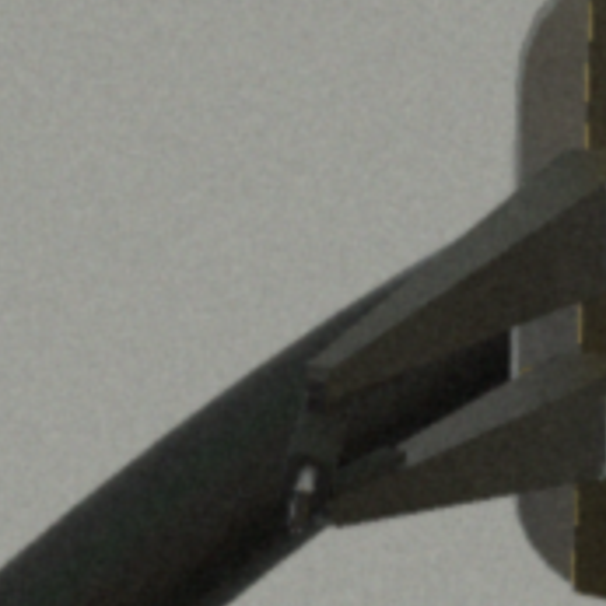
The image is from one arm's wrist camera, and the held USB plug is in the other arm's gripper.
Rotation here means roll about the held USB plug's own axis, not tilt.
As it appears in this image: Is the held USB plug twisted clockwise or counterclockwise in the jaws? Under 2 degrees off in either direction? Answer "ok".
Clockwise

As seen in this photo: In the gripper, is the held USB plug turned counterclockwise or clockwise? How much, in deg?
15.9 degrees clockwise

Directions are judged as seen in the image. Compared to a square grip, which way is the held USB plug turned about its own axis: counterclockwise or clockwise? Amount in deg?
15.9 degrees clockwise
